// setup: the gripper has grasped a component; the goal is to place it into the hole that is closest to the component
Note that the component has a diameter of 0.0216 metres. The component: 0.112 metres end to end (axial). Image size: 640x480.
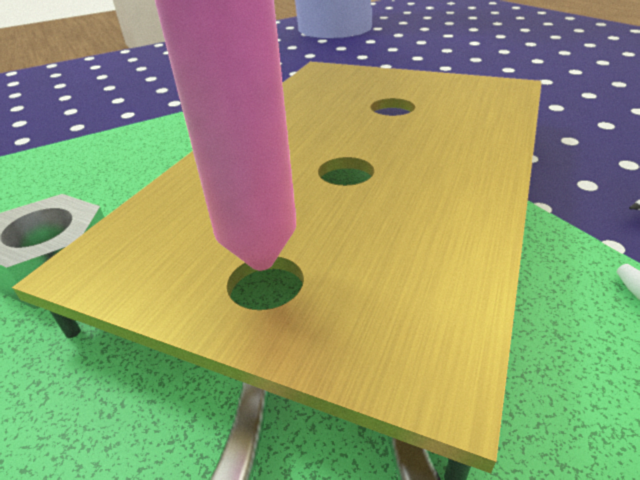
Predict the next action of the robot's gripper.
It's lined up and straight, so slide it straight in.
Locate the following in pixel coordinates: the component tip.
(262, 262)
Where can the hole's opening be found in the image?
(265, 281)
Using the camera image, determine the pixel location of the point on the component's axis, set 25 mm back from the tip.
(248, 186)
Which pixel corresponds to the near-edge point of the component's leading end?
(263, 270)
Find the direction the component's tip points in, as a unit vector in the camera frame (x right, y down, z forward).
[0.05, 0.78, 0.63]
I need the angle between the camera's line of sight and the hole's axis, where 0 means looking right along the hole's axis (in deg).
47
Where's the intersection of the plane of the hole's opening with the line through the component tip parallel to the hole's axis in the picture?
(265, 281)
